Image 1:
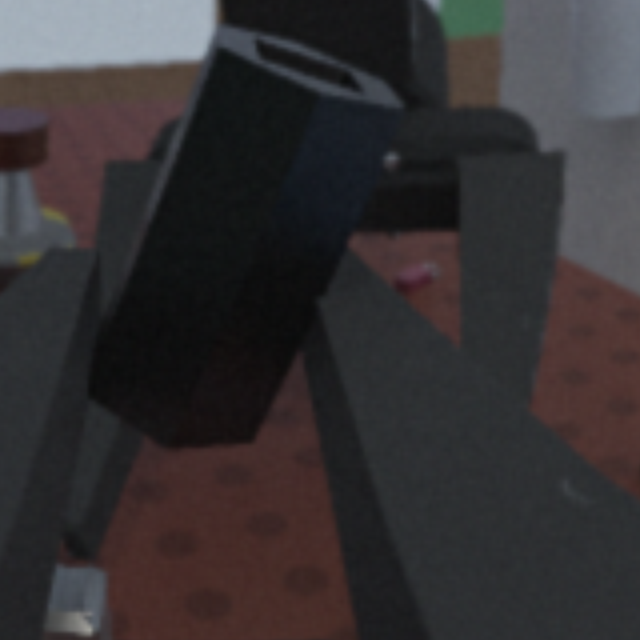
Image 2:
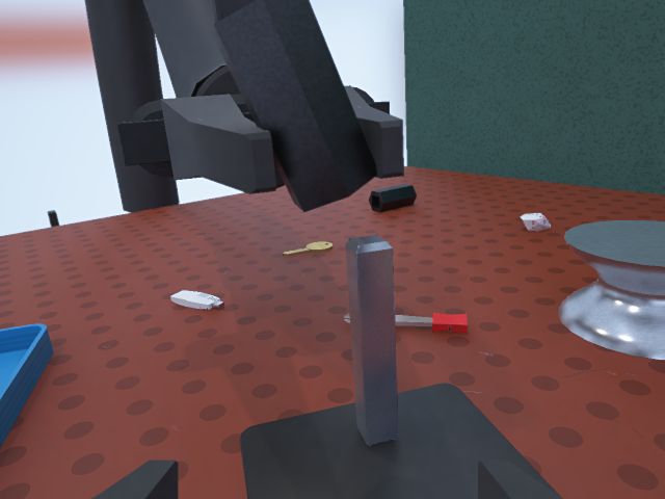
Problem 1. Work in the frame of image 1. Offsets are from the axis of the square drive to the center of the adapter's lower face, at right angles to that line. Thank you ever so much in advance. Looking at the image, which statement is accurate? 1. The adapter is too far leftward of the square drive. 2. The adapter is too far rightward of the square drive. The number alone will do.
2
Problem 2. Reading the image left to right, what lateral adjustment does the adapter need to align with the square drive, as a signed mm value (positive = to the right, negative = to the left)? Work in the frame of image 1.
-16 mm
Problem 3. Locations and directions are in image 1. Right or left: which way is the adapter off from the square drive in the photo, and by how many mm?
Right, 16 mm
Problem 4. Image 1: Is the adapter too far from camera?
Yes
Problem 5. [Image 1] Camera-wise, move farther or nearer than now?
Nearer
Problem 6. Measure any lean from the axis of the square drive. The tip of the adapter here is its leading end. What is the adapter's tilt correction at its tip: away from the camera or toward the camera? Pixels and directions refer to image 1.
The tip needs 4° toward the camera.
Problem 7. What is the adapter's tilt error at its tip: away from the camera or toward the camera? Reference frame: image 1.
The tip is off by 4° away from the camera.
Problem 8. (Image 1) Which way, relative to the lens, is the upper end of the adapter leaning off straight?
Toward the lens
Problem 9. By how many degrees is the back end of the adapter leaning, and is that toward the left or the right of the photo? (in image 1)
20°, toward the right.
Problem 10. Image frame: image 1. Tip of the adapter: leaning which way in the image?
Left
